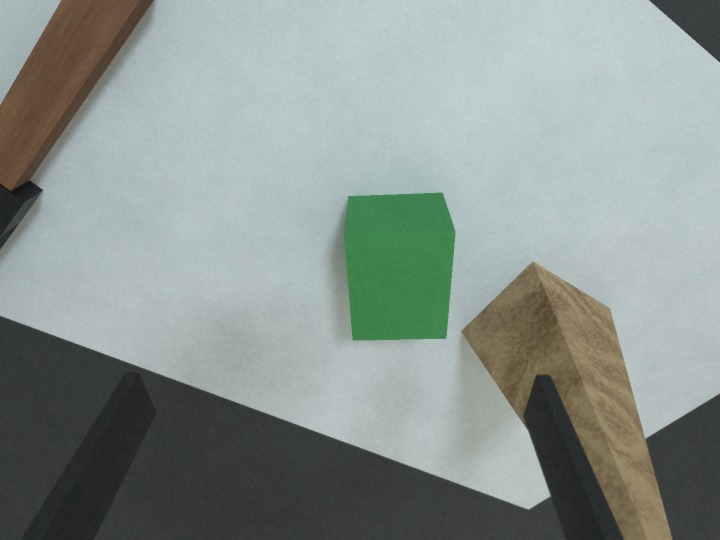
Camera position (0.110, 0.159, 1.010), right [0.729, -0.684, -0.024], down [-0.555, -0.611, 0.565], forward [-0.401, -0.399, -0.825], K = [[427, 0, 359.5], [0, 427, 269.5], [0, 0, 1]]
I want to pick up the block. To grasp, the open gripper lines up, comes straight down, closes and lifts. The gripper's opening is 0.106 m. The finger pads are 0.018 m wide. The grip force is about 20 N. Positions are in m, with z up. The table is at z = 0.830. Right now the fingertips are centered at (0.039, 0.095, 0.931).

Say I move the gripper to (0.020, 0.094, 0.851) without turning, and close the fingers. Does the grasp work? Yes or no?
No

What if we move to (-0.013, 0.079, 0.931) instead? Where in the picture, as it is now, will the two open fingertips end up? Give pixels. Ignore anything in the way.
(113, 479) and (420, 484)
